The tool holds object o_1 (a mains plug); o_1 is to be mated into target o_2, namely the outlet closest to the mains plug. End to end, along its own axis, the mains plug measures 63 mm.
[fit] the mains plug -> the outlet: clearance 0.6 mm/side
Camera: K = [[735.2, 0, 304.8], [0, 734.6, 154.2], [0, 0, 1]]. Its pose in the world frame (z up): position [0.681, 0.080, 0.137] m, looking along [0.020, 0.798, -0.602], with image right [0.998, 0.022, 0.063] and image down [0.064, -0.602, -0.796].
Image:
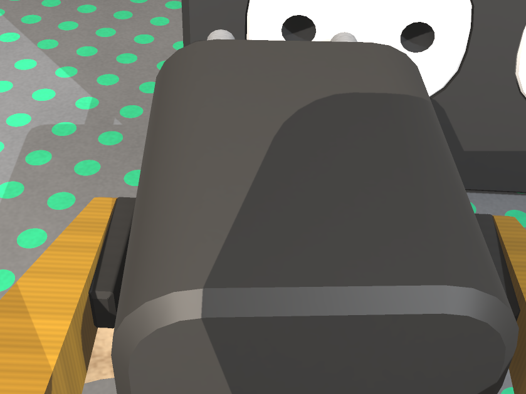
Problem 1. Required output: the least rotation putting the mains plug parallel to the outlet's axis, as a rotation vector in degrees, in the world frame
[0, 0, -4]
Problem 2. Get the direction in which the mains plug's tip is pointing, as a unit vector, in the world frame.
[-0.10, 1.00, 0.00]
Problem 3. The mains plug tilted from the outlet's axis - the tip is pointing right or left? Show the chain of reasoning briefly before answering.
Tip at [282, 41]
50 mm back along its center line: [307, 277]
If it were straight, that would be at [270, 278]
The difference has a component of 36.3 px right
At about 9.83 px/mm, that's 36.3 / 9.83 = 3.7 mm
Its rear end leans asin(3.7 / 50) = 4° that way, so its tip points left
Final answer: left
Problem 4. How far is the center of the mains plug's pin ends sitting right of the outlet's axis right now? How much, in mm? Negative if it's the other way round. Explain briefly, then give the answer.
Tip at [282, 41], outlet at [358, 34]
Gap along the axis ≈ 3.1 mm
Pushed straight in, it lands at [283, 32]
Its miss has a component of 75.2 px left
Scale that way ≈ 6.28 px/mm
Offset = 75.2 / 6.28 = 12.0 mm
Final answer: -12.0
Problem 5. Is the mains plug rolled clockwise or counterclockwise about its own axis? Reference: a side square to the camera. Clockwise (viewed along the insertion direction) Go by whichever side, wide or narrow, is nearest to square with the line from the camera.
clockwise
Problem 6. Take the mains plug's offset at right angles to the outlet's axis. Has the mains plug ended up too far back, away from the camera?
No
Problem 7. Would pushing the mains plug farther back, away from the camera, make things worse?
No
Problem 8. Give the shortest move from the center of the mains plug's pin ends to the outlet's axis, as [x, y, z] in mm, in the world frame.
[12.0, 0.3, 0.5]
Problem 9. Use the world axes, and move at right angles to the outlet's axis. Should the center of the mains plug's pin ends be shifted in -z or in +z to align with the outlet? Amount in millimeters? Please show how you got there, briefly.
Move right ≈ 12.0 mm, along [0.99, 0.02, 0.11]
Move away from the camera ≈ 0.8 mm, along [0.11, 0.00, -0.99]
z: 12.0 × 0.11 + 0.8 × -0.99 = 0.5 mm
Final answer: +z, 0.5 mm
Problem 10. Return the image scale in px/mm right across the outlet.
6.3
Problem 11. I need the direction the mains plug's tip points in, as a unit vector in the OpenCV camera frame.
[-0.07, -0.60, 0.79]
